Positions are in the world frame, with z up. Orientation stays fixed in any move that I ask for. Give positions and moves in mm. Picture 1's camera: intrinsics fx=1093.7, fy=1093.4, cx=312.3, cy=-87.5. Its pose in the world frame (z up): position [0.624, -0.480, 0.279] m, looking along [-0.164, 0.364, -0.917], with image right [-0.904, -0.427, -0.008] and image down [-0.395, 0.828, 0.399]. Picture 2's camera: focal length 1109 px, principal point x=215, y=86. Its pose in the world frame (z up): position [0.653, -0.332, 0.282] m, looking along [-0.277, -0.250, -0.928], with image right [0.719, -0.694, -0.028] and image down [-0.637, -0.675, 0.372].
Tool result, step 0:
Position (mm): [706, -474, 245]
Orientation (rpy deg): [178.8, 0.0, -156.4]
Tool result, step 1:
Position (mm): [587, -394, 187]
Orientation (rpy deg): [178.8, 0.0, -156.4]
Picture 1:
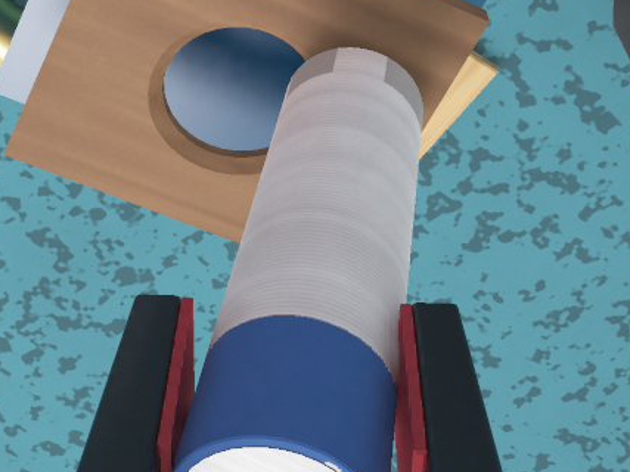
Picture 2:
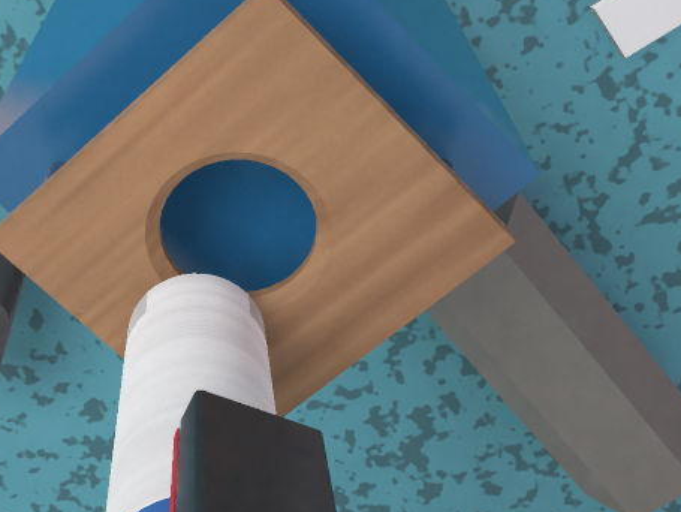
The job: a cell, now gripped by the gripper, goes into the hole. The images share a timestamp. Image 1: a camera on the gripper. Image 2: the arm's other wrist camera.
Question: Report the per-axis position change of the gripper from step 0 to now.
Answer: [-119, 80, -58]

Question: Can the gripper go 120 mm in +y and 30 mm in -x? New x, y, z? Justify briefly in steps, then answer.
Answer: Now at [587, -394, 187]
Move by [-30, 120, 0]
x: 587 - 30 = 557
y: -394 + 120 = -274
z: 187 + 0 = 187
Answer: [557, -274, 187]

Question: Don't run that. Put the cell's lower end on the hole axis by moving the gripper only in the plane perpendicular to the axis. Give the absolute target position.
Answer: [603, -386, 187]
